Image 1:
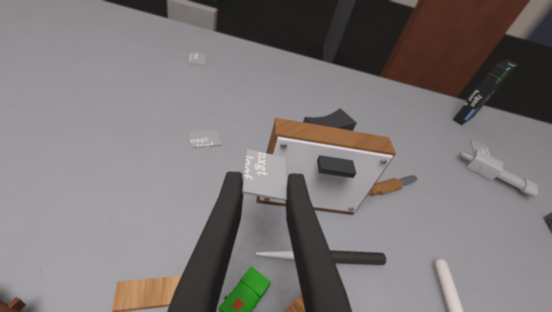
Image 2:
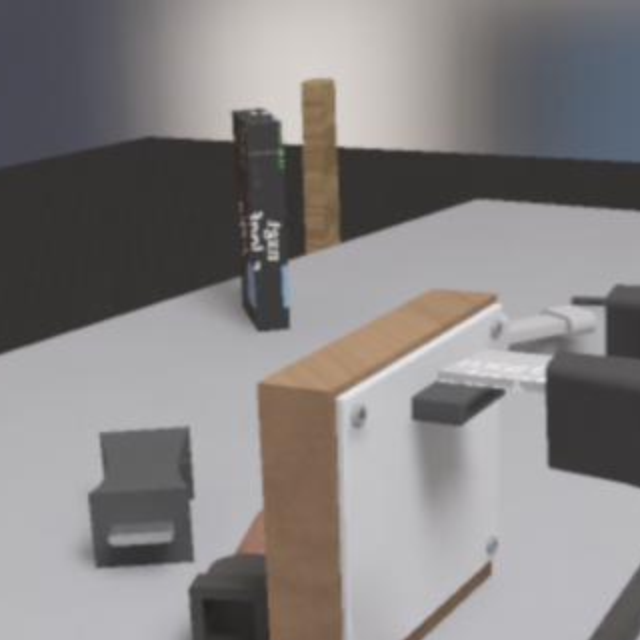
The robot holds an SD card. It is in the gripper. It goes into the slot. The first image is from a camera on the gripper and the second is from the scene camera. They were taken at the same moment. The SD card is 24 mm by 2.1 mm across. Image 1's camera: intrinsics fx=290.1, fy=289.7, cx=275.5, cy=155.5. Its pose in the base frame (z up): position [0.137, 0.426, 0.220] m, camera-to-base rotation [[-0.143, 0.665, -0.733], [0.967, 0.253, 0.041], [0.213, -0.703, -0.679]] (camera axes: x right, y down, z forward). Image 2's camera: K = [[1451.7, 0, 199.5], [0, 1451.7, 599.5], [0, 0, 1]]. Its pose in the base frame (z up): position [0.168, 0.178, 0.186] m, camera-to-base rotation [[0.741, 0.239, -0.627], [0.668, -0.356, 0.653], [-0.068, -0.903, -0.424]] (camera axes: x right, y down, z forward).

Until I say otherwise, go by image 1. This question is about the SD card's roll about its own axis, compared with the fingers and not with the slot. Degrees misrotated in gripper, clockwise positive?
+14°
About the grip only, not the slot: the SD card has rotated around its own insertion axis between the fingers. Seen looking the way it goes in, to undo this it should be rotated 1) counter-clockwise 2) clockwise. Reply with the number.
1
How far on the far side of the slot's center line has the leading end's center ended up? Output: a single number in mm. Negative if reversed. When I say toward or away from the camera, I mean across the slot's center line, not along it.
-46.6
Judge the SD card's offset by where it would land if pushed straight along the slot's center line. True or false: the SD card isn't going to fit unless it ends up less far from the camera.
False
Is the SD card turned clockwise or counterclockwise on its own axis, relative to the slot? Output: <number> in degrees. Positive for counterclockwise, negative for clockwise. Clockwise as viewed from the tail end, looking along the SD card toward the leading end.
-5
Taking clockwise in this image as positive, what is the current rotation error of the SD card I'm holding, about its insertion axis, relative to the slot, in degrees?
+5°
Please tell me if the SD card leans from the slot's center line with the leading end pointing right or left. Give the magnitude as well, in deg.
0 degrees
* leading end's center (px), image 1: (265, 154)
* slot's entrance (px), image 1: (337, 173)
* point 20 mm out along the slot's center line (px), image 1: (342, 194)
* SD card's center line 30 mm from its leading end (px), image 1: (264, 193)
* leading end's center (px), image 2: (462, 364)
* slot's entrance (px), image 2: (485, 398)
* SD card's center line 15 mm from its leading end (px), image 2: (531, 372)
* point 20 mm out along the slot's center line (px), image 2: (561, 407)
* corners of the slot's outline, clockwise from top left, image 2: (465, 407), (504, 380), (504, 390), (465, 418)
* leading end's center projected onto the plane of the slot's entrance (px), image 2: (374, 355)
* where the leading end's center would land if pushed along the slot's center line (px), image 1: (266, 133)
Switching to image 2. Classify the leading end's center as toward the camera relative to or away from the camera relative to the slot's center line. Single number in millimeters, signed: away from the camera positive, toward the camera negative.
-65.3
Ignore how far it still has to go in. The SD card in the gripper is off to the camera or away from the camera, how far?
To the camera, 65.3 mm.
